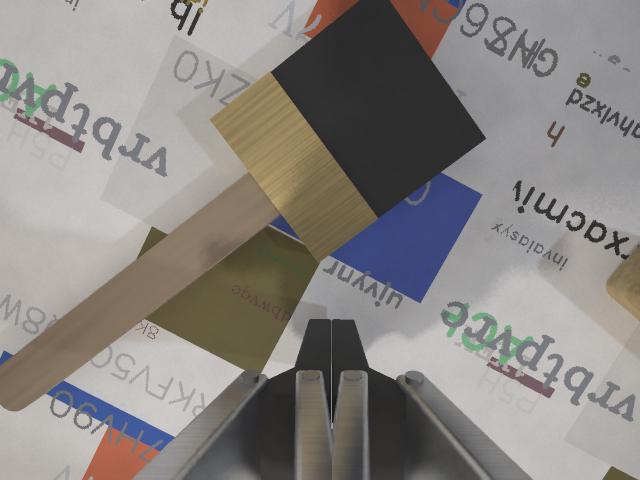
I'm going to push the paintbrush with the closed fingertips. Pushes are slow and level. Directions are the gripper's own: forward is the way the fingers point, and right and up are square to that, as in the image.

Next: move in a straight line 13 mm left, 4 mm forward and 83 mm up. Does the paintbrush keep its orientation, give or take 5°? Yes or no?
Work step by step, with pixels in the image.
The push goes from (331, 349) to (294, 121).
In the image, it goes mostly up.
The center of mass is at (264, 195).
The push's line passes right of the center of mass.
Pushing up, right of the center of mass, turns it counterclockwise.
Answer: No

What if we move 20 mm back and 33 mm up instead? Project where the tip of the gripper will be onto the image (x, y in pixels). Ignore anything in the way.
(331, 276)

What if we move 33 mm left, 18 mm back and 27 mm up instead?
(227, 292)
